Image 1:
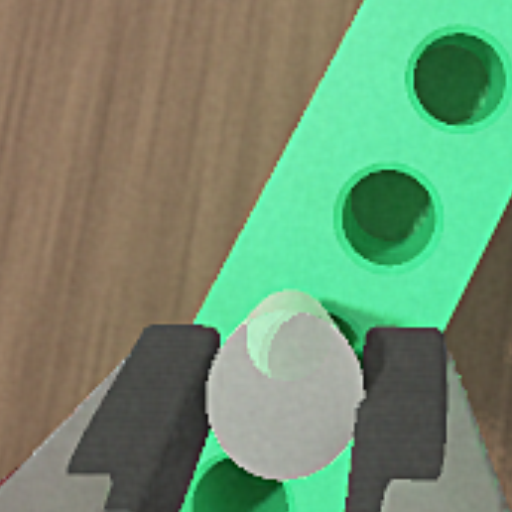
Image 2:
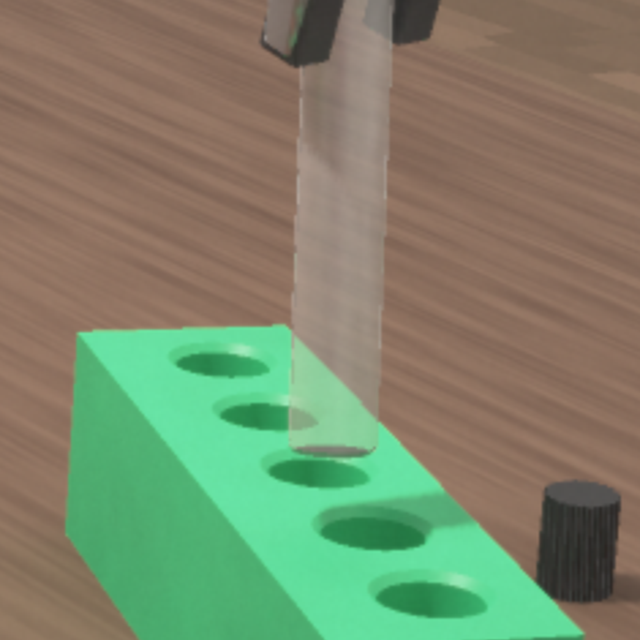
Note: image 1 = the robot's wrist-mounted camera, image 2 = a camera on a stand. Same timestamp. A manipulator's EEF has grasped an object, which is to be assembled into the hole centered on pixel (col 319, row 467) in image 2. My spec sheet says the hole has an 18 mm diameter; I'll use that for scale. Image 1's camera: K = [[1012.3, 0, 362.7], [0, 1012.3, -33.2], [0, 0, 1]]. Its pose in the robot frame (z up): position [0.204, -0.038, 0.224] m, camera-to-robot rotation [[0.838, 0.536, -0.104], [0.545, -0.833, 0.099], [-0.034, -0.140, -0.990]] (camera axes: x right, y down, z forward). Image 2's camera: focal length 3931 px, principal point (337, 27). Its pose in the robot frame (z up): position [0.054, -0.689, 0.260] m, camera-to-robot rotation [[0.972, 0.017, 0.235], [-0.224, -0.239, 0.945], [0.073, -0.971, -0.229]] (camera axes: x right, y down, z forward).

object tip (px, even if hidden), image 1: (289, 334)
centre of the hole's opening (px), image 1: (388, 218)
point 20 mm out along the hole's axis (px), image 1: (387, 230)
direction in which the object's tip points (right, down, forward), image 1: [-0.07, 0.28, 0.96]
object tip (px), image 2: (332, 451)
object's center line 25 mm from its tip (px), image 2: (337, 304)
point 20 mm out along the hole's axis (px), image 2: (327, 358)
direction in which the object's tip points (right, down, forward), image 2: [-0.04, 1.00, 0.06]
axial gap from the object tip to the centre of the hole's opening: 12.1 mm
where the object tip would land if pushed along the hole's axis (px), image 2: (327, 519)
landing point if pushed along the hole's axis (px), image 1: (296, 320)

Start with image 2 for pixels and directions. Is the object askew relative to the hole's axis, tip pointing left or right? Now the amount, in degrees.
2 degrees right

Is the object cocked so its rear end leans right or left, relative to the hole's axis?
left

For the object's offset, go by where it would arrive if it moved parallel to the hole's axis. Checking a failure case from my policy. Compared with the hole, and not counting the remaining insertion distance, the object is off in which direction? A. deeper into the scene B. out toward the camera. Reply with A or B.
B

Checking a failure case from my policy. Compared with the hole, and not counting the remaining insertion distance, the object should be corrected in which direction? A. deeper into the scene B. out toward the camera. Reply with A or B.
A

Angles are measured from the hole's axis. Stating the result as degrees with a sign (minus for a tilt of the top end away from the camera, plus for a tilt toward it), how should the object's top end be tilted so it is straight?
+10°

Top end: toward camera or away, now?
away

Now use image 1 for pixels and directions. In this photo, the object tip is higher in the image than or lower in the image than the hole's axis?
lower

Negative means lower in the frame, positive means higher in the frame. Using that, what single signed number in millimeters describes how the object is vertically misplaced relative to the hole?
-18.8 mm

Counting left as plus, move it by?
-17.4 mm

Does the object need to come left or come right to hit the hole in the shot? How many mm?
Right, 17.4 mm
